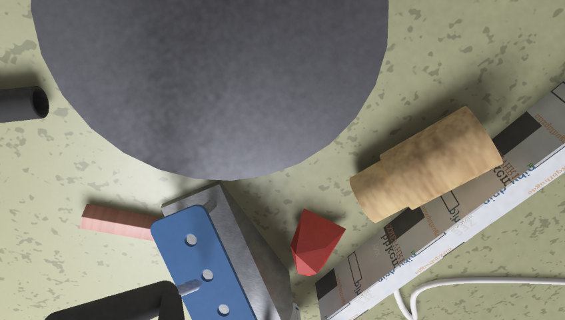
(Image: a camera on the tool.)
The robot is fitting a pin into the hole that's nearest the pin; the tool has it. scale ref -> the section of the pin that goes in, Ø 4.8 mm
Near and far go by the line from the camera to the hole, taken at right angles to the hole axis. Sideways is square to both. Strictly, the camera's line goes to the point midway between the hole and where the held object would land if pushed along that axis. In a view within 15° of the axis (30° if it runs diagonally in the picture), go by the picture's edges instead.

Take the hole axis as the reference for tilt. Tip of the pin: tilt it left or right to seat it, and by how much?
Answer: Left by 14°

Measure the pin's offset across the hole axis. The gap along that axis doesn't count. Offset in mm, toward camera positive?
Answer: -2.2 mm

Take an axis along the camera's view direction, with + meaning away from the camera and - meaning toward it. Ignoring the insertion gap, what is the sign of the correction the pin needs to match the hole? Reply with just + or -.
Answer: -

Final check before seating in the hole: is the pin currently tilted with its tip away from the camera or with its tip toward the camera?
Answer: It is tilted with its tip 11° away from the camera.

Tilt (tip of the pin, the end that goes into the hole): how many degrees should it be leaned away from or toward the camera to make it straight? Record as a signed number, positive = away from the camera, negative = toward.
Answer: -11°

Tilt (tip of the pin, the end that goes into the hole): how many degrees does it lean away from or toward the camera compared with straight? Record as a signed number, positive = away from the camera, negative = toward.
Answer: 11°
